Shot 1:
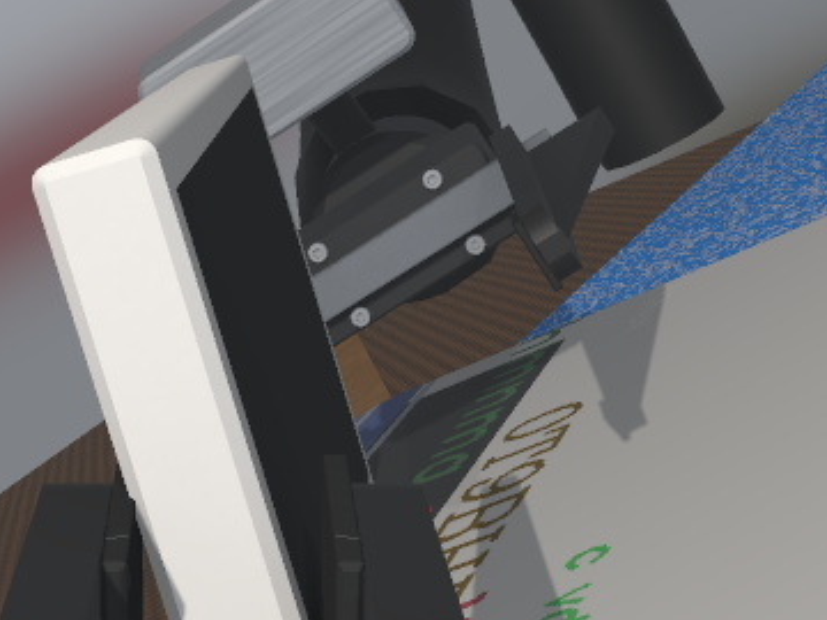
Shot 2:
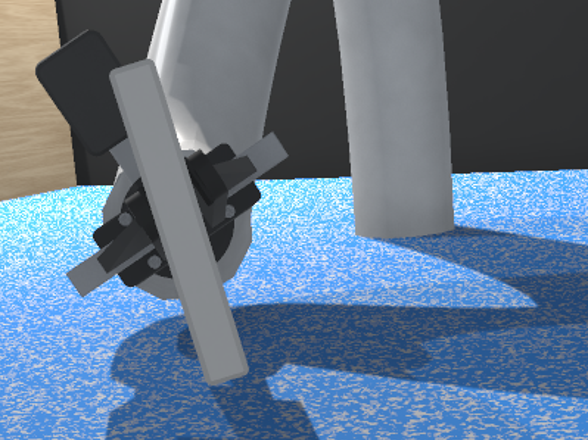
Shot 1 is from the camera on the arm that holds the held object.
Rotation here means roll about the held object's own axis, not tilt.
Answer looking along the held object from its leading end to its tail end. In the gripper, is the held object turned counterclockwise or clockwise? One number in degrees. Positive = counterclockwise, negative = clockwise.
-16.8
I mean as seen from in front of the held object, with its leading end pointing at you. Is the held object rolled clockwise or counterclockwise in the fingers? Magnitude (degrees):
Clockwise, 16.8 deg
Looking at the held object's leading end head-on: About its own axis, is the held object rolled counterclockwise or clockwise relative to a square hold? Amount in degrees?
Clockwise, 16.8 deg
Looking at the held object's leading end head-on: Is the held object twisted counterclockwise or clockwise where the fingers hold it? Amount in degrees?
Clockwise, 16.8 deg
